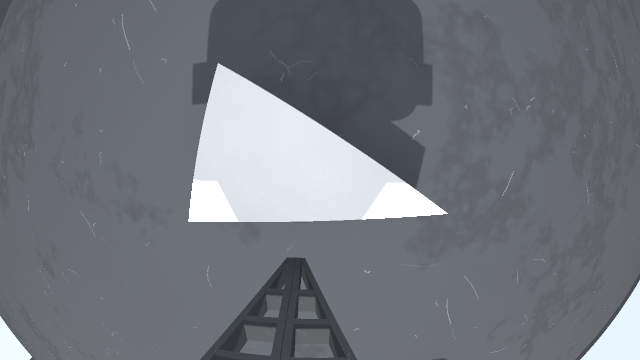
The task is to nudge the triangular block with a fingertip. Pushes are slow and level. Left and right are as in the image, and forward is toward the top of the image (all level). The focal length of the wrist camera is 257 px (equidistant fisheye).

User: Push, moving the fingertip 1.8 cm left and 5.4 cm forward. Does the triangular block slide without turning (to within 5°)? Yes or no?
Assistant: No

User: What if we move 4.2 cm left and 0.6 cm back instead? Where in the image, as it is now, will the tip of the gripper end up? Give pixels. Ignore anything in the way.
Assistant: (217, 270)
